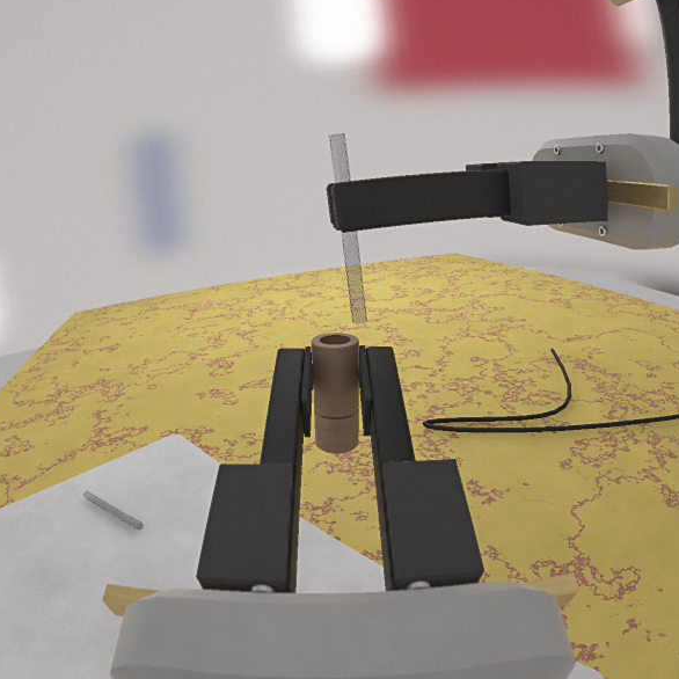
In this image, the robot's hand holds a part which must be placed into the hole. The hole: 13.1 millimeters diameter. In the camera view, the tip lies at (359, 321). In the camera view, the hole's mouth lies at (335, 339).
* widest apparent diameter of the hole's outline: 31 px
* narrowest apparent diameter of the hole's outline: 10 px
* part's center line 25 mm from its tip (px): (352, 261)
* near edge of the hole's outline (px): (334, 344)
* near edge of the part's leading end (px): (360, 323)
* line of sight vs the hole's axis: 71°
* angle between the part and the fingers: 90°
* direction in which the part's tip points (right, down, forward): [0.12, 0.93, 0.36]
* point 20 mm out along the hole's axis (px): (334, 292)
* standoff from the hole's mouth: 7.7 mm
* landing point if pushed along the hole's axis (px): (359, 338)
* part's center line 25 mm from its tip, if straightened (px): (359, 260)
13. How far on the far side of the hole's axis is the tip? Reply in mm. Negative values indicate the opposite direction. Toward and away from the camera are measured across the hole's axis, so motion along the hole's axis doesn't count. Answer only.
0.8
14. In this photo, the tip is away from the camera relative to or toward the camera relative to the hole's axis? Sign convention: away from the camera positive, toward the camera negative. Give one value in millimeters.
0.8
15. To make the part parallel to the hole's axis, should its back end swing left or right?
right
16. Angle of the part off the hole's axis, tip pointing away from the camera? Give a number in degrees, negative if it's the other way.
1
